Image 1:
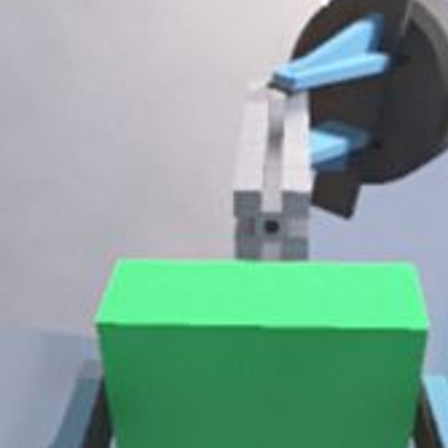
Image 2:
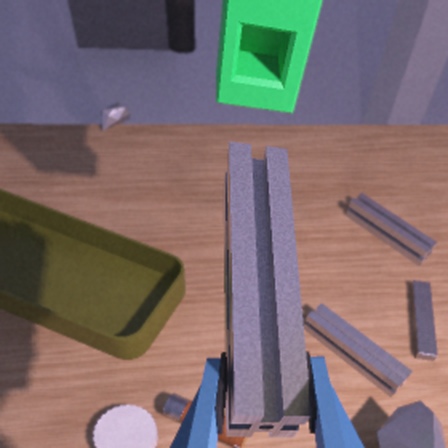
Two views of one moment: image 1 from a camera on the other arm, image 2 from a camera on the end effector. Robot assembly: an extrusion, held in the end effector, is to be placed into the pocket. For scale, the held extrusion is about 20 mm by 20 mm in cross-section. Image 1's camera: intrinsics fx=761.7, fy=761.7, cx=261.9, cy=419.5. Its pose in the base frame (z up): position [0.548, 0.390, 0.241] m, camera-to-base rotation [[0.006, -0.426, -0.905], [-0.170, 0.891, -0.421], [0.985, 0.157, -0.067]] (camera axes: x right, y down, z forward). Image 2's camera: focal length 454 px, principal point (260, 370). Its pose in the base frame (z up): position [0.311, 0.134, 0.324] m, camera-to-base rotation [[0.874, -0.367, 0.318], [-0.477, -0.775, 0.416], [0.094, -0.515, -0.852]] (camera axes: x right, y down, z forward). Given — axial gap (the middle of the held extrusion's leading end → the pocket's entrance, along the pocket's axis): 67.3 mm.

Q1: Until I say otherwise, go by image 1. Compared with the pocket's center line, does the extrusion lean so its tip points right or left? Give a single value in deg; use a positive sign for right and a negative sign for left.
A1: 0
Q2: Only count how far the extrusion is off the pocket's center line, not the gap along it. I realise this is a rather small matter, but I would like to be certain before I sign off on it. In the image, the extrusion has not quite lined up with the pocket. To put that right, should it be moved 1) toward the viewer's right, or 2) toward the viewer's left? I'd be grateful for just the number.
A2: 2
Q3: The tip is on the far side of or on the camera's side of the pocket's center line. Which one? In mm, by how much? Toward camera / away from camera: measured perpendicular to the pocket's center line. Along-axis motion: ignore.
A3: far side, 6.4 mm
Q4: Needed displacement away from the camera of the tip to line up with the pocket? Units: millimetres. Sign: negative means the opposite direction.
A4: -6.4
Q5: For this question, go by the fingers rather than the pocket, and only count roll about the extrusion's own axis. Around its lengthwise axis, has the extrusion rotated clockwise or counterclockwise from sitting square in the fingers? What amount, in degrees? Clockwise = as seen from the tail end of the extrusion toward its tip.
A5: clockwise, 11°
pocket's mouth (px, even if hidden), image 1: (255, 349)
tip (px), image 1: (271, 227)
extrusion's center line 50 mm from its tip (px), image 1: (275, 157)
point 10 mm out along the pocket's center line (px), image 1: (257, 321)
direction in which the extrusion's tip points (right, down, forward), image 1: [-0.03, 0.63, -0.77]
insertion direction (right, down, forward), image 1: [-0.03, 0.63, -0.77]
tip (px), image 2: (253, 168)
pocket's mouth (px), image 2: (262, 57)
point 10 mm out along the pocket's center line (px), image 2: (263, 72)
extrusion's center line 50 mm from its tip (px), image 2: (259, 284)
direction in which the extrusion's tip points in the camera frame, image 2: [-0.04, -0.91, 0.41]
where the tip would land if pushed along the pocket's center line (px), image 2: (247, 51)
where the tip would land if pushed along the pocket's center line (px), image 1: (262, 377)
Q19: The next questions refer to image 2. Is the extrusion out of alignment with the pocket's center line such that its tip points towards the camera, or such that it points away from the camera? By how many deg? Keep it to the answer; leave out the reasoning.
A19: 0°
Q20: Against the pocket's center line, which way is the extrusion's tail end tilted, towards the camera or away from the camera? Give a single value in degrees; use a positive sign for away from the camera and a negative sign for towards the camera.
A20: 0
